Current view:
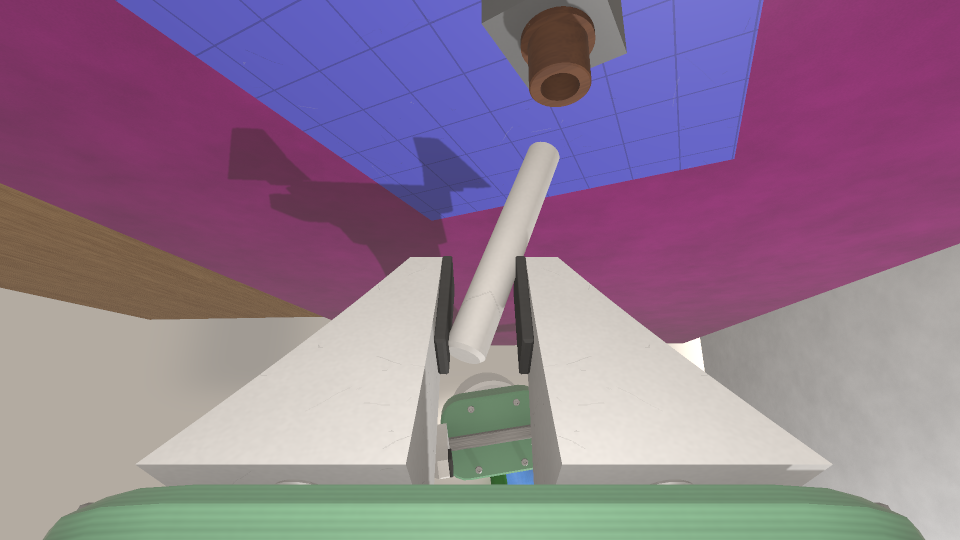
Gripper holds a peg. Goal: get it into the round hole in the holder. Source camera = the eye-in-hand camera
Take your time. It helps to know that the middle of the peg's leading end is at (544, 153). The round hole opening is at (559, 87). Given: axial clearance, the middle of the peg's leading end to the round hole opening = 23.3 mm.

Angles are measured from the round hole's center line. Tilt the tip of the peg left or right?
Left
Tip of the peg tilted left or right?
Right
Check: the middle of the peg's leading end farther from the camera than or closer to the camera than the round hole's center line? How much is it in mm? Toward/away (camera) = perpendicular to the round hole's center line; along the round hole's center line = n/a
4.8 mm closer
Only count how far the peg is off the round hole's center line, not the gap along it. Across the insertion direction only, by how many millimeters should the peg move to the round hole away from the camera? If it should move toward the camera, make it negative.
+4.8 mm
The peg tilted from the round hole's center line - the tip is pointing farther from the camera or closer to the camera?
farther
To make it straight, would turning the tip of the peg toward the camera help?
Yes
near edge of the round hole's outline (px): (559, 73)
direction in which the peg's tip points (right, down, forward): [0.33, -0.81, 0.48]
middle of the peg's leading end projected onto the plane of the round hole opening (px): (540, 77)
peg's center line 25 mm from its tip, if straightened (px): (548, 245)
